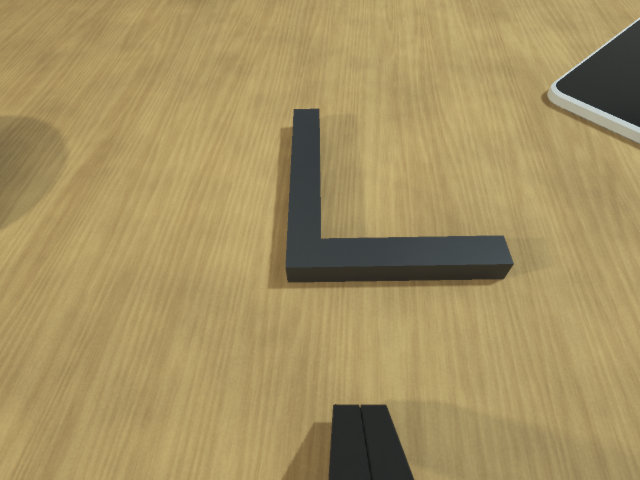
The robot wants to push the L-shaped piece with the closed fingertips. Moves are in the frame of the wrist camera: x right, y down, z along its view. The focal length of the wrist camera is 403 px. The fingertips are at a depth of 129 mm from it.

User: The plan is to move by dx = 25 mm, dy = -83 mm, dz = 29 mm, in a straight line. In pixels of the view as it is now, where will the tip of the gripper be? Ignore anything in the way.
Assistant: (416, 177)

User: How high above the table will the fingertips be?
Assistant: 32 mm

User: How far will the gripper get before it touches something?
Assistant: All the way
